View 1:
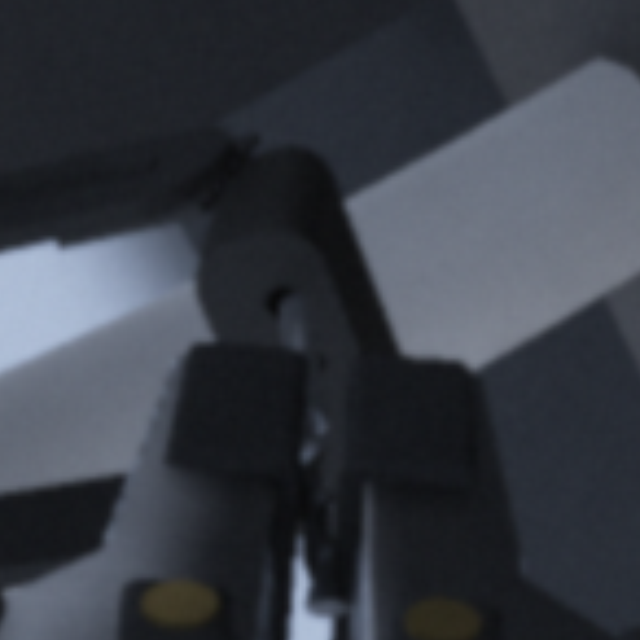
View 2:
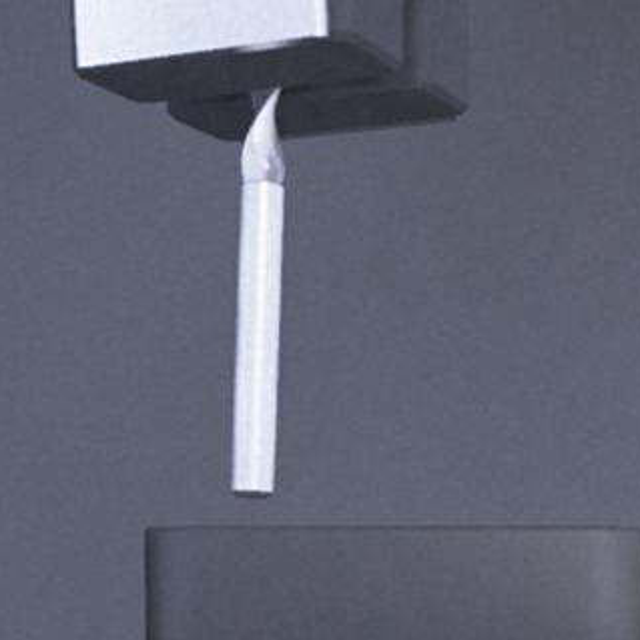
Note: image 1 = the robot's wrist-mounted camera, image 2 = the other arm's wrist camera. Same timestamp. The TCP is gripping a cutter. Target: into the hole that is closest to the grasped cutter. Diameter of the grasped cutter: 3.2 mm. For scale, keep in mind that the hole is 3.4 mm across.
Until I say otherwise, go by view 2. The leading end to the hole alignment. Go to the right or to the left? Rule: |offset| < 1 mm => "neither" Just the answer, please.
neither
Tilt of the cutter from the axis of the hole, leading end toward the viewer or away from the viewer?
Toward
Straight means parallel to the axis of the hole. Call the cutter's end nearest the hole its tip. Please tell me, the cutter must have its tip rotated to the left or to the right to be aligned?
To the right.
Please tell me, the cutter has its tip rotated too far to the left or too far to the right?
Too far to the left.
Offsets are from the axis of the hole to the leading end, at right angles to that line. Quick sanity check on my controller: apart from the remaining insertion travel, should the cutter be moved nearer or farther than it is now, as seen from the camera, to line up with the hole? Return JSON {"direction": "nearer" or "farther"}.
{"direction": "nearer"}
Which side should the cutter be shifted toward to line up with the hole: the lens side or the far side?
the lens side
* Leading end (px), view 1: [296, 308]
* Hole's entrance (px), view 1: [283, 303]
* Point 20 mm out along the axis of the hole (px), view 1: [271, 400]
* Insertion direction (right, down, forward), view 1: [0.02, -0.56, 0.83]
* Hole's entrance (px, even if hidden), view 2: [250, 528]
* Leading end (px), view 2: [251, 496]
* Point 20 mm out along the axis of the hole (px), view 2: [248, 247]
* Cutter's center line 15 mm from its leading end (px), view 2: [258, 291]
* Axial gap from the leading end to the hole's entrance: 2.4 mm
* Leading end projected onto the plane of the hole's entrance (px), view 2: [252, 528]
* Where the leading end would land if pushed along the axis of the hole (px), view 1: [297, 298]
